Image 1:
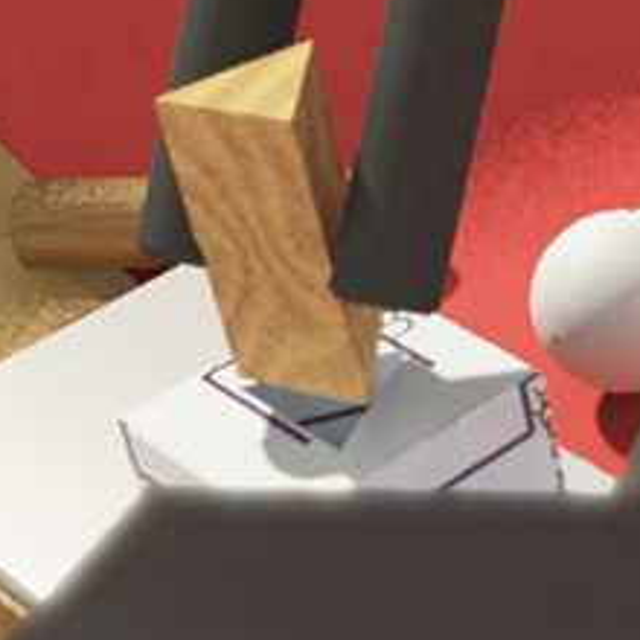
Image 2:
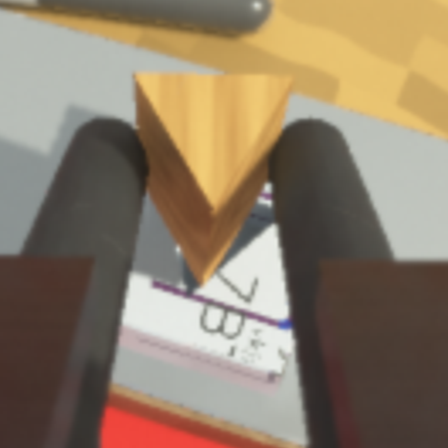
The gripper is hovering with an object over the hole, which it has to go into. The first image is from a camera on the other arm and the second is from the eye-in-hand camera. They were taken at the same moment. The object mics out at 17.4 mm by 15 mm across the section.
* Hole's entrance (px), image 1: x=328, y=394
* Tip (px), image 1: x=330, y=365
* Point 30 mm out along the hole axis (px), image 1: x=266, y=156
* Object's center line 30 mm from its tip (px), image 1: x=261, y=120
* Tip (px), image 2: x=203, y=217
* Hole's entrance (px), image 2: x=212, y=225
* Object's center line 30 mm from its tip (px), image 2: x=212, y=131
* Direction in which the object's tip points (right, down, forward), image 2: [0.06, 0.34, 0.94]
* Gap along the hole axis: 4.1 mm
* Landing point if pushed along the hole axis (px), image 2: x=203, y=226
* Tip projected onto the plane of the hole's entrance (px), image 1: x=338, y=396
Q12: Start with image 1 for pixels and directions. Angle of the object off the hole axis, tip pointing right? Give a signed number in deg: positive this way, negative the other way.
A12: 1
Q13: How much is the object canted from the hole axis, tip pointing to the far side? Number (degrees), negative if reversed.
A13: -2
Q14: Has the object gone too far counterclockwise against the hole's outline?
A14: Yes
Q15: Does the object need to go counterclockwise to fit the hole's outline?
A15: No
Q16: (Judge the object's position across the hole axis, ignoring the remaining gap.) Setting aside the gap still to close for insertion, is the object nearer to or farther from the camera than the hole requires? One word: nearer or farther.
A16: nearer
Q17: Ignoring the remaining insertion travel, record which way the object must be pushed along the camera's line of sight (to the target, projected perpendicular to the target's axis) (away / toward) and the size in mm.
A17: Away, 0.7 mm
